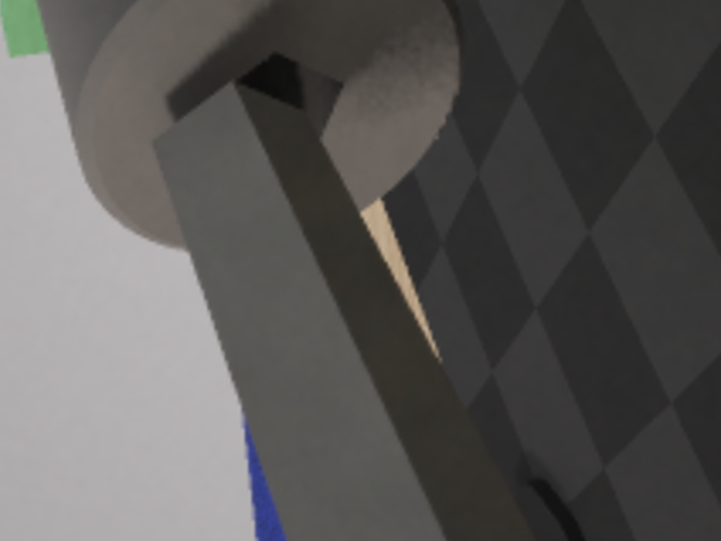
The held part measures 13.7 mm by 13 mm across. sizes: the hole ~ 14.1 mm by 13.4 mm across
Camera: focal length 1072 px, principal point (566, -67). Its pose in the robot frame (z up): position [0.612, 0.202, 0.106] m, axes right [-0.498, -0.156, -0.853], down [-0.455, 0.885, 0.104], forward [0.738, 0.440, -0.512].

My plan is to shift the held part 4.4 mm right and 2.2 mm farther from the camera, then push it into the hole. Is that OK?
Yes. It's already straight, so go ahead.

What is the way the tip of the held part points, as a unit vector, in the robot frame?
[1.00, 0.00, -0.01]

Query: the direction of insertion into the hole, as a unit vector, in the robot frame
[1.00, 0.00, 0.00]
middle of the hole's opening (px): (272, 116)
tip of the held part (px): (231, 146)
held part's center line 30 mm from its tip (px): (341, 403)
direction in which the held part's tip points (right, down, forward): [-0.49, -0.45, 0.74]
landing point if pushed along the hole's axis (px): (220, 122)
